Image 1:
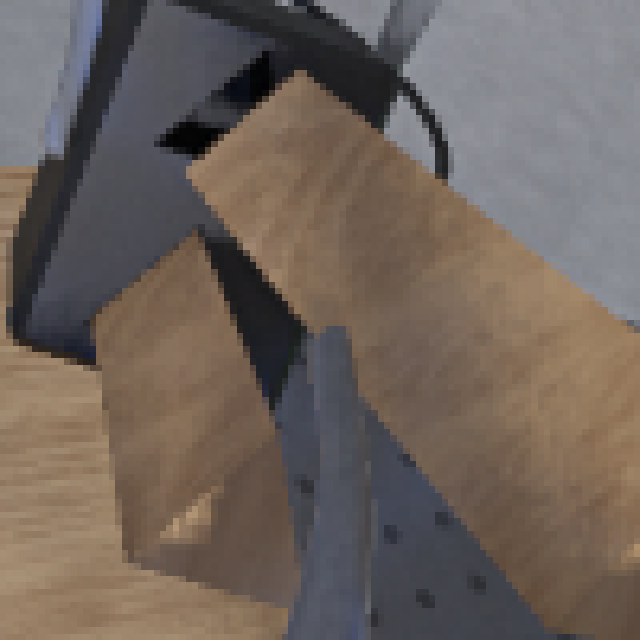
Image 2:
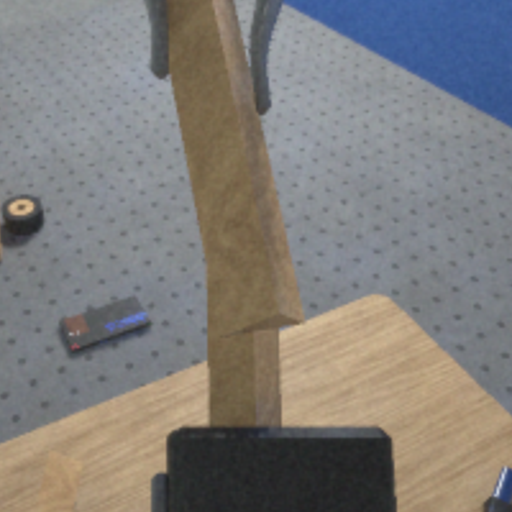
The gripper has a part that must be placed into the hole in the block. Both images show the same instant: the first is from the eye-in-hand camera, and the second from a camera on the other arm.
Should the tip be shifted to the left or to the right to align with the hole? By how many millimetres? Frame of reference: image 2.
left, 1 mm
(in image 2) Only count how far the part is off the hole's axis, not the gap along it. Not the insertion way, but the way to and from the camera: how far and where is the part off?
2 mm too close to the camera
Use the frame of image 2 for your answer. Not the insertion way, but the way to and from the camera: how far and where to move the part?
2 mm farther from the camera
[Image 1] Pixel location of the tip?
(268, 151)
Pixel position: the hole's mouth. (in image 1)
(238, 127)
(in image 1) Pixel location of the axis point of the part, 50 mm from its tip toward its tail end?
(403, 286)
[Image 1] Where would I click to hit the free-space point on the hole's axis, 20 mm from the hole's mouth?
(257, 158)
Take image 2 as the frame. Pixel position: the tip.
(268, 325)
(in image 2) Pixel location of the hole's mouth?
(269, 427)
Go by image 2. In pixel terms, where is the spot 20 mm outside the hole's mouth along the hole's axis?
(266, 346)
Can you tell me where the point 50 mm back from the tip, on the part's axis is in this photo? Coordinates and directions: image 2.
(229, 141)
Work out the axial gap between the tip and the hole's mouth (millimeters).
25 mm
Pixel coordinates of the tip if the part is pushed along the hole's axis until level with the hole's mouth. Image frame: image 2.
(271, 427)
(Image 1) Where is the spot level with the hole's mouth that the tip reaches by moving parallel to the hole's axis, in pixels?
(242, 113)
